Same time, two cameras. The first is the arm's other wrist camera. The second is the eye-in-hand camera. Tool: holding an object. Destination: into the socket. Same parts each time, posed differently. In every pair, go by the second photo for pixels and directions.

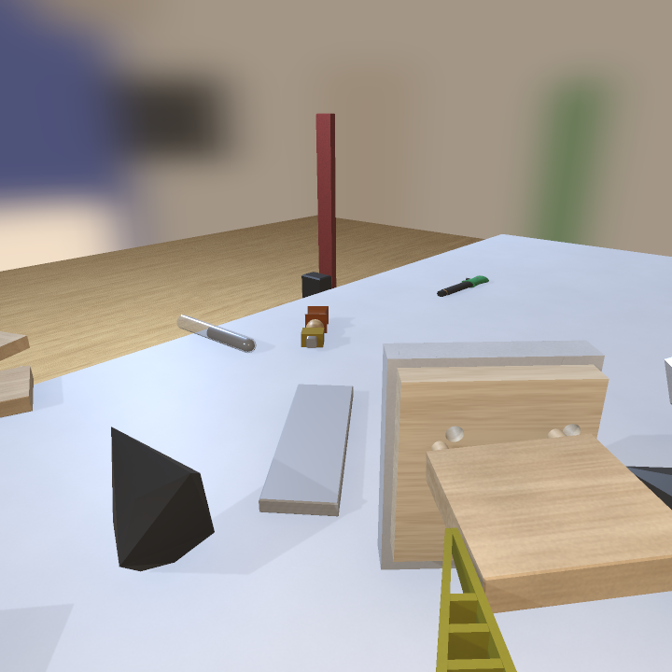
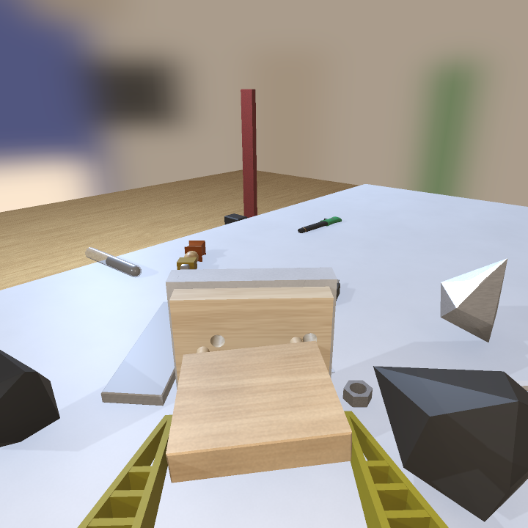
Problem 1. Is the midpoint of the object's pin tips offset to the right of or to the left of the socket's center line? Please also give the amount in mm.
left, 5.2 mm
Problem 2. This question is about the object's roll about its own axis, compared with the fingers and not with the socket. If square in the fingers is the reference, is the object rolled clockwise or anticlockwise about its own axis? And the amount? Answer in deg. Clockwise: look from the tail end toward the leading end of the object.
anticlockwise, 3°
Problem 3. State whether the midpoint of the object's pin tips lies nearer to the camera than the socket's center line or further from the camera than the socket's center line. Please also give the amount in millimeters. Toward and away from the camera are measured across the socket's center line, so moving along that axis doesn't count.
further, 1.4 mm
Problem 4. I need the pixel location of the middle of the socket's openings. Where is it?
(263, 340)
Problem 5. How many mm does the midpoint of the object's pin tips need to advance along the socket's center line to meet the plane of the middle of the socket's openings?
1.7 mm

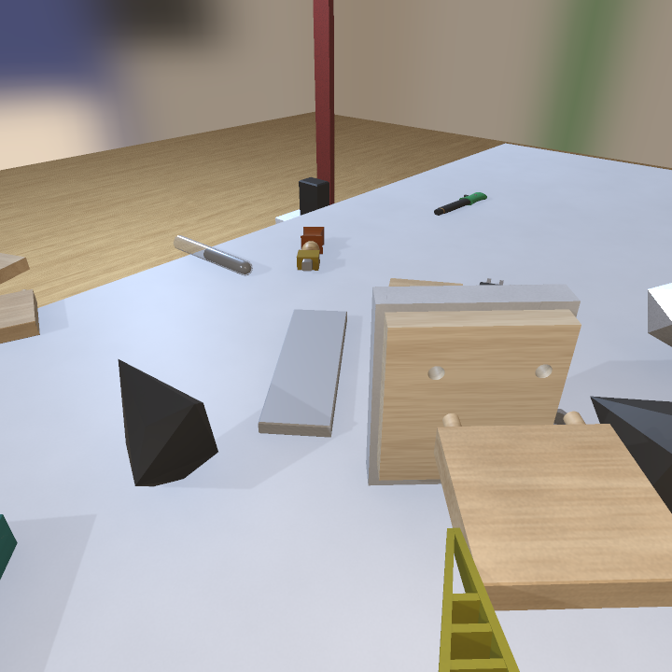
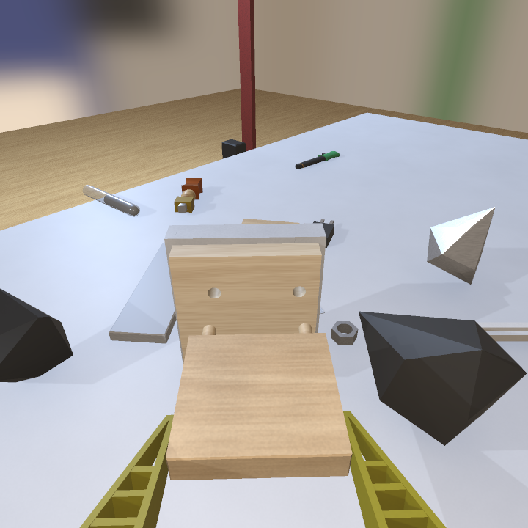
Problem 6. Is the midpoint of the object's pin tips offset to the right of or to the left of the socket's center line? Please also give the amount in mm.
0.0 mm
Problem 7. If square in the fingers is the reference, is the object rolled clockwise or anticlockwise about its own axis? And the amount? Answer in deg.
0°
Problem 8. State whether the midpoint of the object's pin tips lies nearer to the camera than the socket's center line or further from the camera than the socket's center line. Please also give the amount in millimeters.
0.0 mm
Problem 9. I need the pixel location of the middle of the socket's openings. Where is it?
(256, 292)
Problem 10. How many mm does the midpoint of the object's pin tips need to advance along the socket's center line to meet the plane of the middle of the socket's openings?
21.5 mm

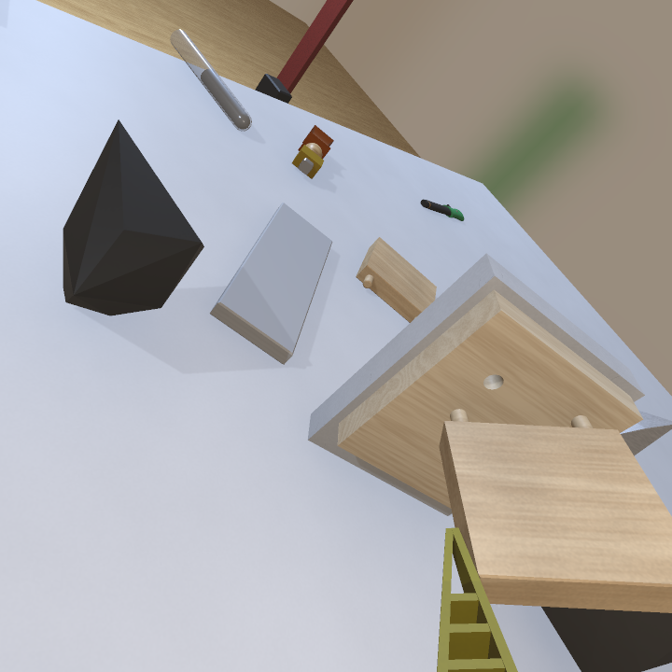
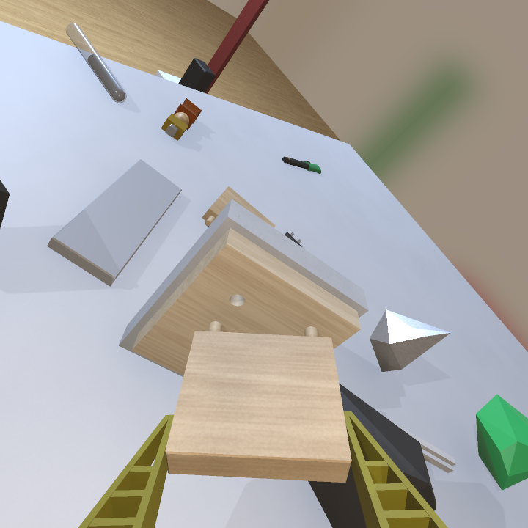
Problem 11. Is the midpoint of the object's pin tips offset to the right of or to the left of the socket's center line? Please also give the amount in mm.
left, 4.5 mm
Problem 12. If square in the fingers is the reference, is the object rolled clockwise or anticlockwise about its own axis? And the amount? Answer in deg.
clockwise, 3°
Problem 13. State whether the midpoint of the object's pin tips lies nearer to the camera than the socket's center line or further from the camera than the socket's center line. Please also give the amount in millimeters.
further, 2.0 mm
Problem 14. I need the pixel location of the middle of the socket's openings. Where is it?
(276, 323)
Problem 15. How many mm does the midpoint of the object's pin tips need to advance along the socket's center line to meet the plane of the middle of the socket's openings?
0.6 mm

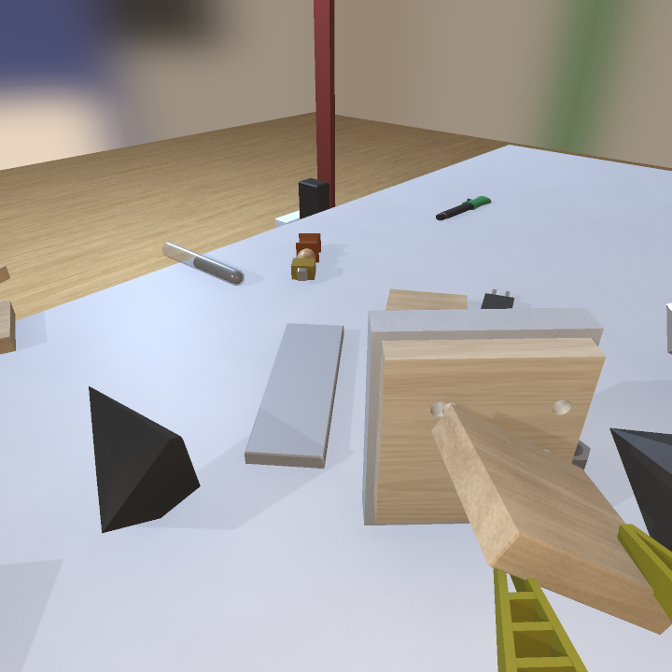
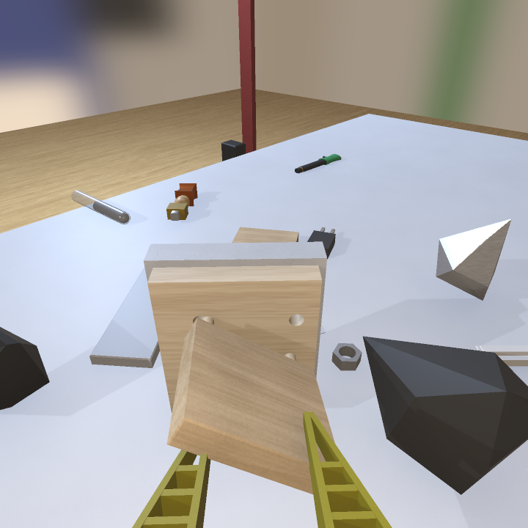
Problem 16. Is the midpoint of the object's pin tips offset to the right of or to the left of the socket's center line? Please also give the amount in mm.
right, 0.5 mm
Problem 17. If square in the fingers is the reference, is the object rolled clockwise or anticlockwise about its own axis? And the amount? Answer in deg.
clockwise, 31°
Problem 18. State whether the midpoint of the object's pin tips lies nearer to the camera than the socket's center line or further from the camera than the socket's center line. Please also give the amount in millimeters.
further, 8.2 mm
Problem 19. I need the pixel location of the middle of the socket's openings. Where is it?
(248, 320)
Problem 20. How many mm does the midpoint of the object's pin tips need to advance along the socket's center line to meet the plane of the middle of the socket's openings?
0.8 mm
